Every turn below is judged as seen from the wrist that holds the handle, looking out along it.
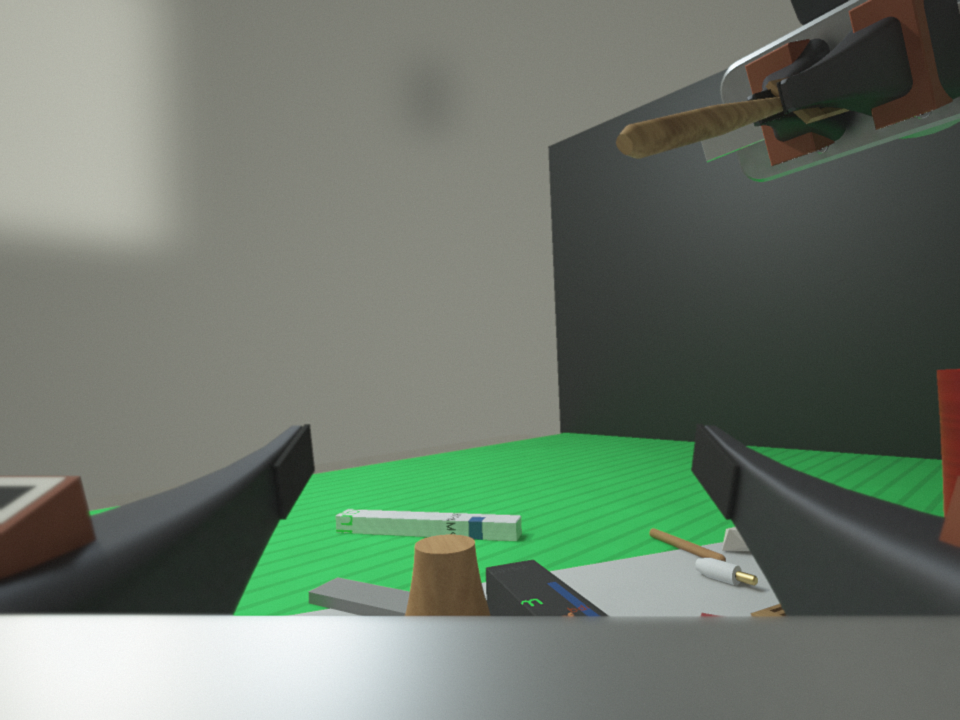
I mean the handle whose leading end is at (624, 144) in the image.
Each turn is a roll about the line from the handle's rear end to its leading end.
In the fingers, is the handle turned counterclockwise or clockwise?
Clockwise
